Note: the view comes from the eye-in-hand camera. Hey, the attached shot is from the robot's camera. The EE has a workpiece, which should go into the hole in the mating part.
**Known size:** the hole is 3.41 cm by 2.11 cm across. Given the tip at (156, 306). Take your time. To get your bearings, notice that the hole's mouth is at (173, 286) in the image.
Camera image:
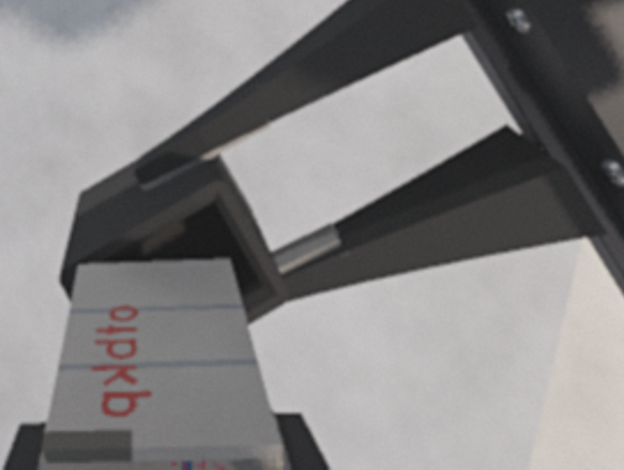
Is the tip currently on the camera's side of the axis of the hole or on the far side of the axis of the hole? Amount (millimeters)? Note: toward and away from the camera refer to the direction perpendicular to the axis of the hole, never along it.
Far side, 2.7 mm

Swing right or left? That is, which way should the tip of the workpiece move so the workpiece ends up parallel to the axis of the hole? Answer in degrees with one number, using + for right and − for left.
-0.4

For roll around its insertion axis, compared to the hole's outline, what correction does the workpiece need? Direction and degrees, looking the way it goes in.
Counterclockwise 27.0°

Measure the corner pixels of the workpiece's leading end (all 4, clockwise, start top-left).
(83, 266), (224, 261), (230, 346), (88, 350)

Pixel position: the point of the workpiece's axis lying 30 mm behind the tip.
(160, 413)

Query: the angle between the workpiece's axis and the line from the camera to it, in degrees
30.0°

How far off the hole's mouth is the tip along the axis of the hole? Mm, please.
2.0 mm

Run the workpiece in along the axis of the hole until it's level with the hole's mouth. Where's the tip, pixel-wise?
(156, 300)

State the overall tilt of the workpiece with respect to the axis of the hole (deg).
0.6°
